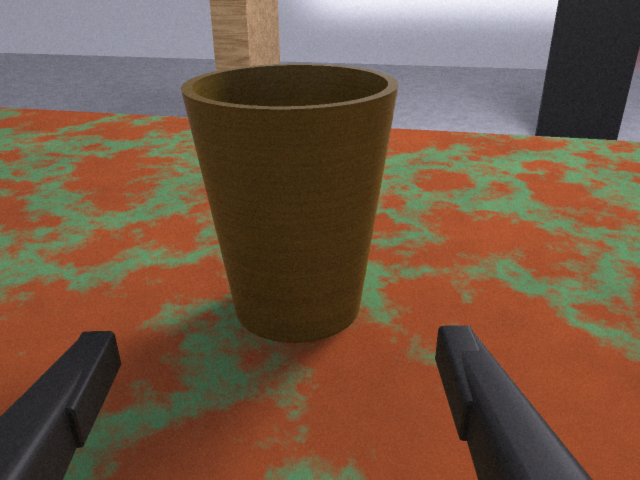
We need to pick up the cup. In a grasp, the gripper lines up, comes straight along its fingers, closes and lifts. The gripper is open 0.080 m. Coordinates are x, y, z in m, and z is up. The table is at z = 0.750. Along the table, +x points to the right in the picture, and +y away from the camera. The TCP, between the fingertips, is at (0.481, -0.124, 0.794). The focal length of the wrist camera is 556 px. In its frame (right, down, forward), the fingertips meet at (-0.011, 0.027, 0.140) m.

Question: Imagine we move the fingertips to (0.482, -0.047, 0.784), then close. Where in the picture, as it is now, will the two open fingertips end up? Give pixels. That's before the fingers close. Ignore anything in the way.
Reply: (190, 241) and (399, 237)

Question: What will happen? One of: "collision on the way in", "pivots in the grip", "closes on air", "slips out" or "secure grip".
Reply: secure grip
